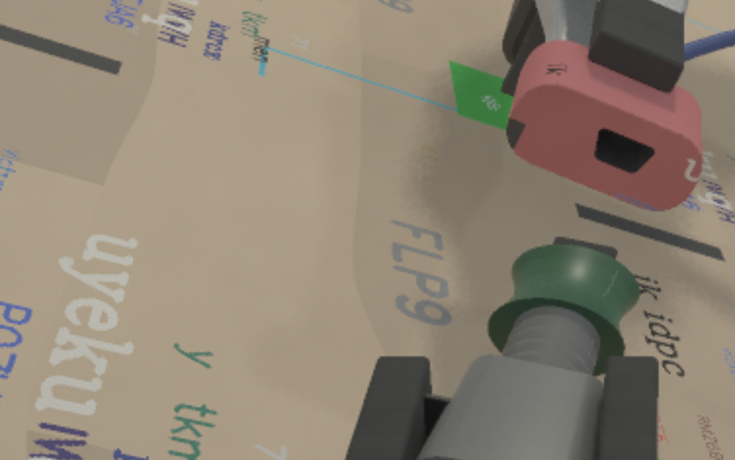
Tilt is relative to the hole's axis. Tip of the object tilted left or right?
Right
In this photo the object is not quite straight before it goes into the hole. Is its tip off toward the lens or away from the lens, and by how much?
Away from the lens, 3°
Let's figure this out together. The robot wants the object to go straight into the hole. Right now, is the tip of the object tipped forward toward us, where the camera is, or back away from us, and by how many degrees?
Back away from us, 3 degrees.
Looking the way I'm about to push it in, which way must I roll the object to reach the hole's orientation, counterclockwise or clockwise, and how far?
Clockwise, 17°.
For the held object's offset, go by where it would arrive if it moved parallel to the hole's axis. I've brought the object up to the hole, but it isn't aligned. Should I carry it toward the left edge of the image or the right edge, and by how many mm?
The right edge, 4 mm
